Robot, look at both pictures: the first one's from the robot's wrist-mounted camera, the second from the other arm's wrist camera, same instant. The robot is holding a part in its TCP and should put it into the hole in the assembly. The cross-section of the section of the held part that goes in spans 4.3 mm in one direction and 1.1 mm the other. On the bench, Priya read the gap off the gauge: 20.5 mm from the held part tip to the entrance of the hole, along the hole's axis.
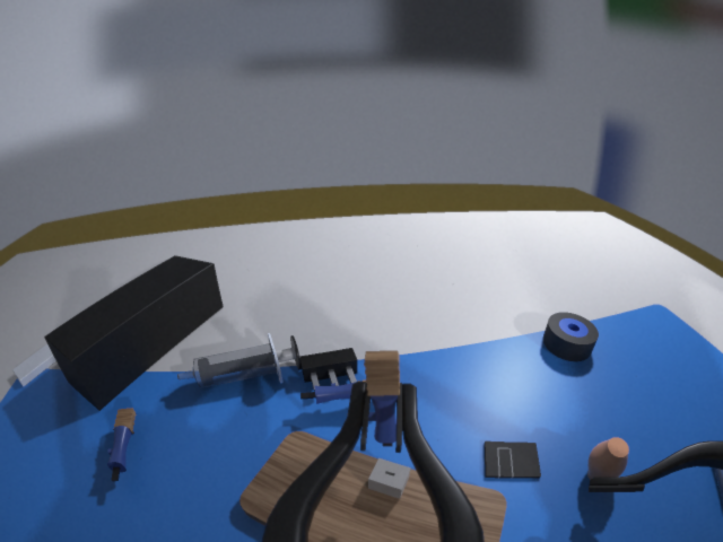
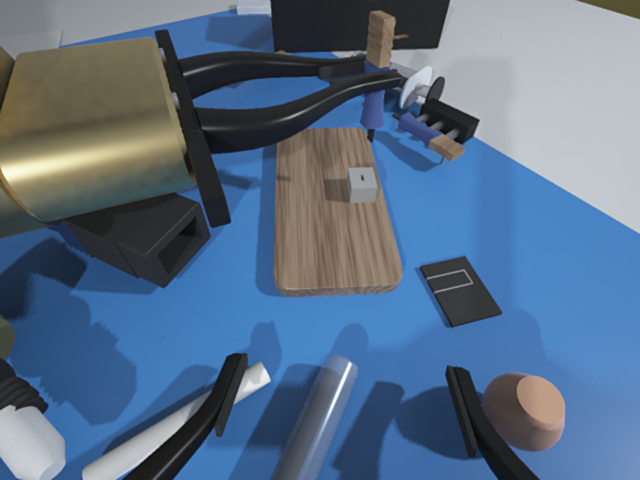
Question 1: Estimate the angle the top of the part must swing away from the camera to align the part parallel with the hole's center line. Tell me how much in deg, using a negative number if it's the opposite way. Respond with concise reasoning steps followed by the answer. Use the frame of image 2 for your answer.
If it were straight, the part would be seen about 56° from end-on
It's seen about 60° from end-on
Its top leans 60 - 56 = 4° away from the camera, so its tip points towards the camera
So: -4
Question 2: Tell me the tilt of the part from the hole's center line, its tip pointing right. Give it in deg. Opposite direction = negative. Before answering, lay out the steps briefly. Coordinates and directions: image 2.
Tip at (370, 140)
50 mm back along its center line: (381, 23)
If it were straight, that would be at (387, 27)
The difference has a component of 6.0 px left
At about 2.64 px/mm, that's 6.0 / 2.64 = 2.3 mm
Its top leans asin(2.3 / 50) = 3° that way, so its tip points right
So: 3
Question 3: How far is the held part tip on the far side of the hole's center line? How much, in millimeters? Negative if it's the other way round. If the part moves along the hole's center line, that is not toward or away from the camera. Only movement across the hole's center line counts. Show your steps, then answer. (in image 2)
Image 2: tip at (370, 140), hole at (362, 177)
Image 1: tip at (387, 445), hole at (390, 473)
Let g be the gap along the axis, d the offset away from image 2's camera, and s the offset to the right in image 2
s ≈ 1.0 mm
In image 2 it looks 17.9 mm out along the axis: 0.77 g + 0.64 d = 17.9
In image 1 it looks -2.4 mm across the axis (right is positive): -0.88 d + 0.48 s = -2.4
Solving: g = 20.5 mm, d = 3.3 mm
So: 3.3
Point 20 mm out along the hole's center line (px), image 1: (392, 451)
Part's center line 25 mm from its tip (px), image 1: (385, 409)
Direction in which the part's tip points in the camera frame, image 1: [0.09, 0.89, 0.44]
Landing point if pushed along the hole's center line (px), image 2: (365, 173)
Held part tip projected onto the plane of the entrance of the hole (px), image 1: (385, 468)
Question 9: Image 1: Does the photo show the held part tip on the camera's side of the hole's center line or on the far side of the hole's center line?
Far side
